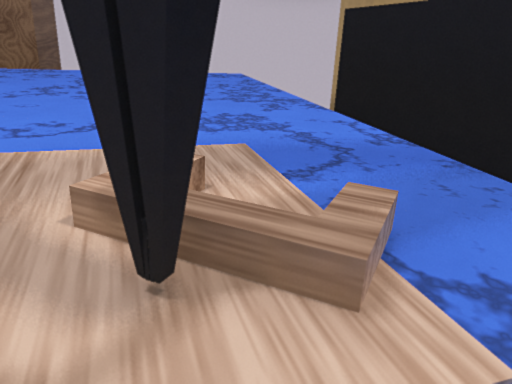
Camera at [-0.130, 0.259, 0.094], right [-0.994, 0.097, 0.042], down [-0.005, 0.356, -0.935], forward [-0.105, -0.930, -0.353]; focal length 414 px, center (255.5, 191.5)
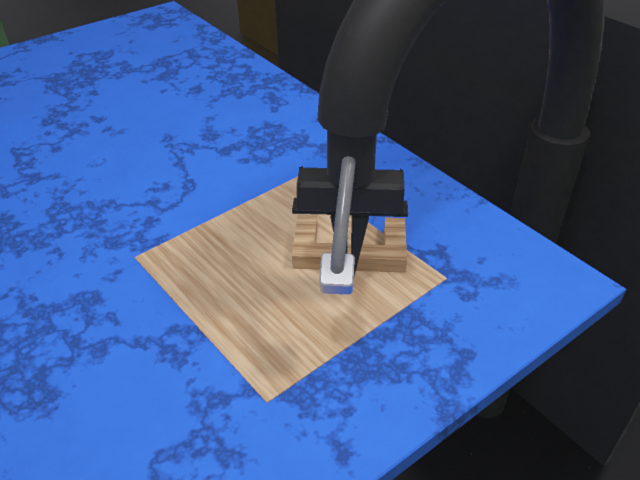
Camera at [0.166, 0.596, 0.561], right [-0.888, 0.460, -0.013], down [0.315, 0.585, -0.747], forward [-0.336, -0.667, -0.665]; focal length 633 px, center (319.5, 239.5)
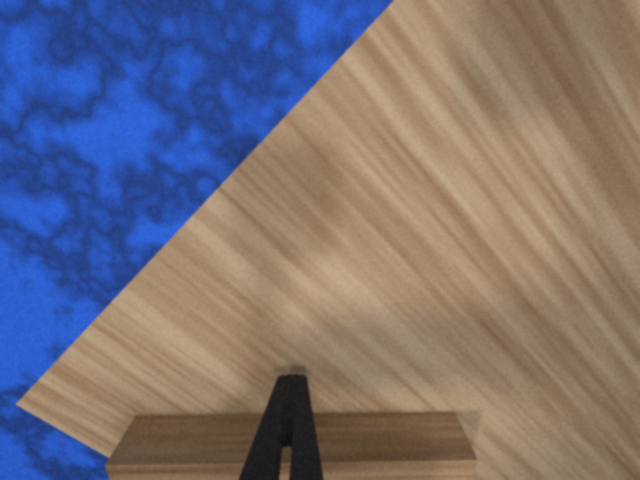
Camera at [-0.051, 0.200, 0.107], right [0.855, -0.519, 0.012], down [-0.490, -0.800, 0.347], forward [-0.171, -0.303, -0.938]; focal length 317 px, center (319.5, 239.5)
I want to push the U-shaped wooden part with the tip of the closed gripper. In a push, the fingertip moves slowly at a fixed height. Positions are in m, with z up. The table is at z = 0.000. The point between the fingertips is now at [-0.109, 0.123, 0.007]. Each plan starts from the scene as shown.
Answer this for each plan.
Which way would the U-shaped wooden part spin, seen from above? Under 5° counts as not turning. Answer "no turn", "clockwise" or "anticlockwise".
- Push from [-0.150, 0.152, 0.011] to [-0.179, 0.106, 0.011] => anticlockwise
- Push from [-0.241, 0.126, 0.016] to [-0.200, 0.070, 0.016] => anticlockwise
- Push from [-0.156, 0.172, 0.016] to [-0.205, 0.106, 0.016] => anticlockwise
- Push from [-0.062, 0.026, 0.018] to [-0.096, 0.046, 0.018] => no turn
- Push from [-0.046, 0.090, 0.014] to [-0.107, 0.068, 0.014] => clockwise
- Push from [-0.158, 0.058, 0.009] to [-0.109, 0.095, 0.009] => no turn
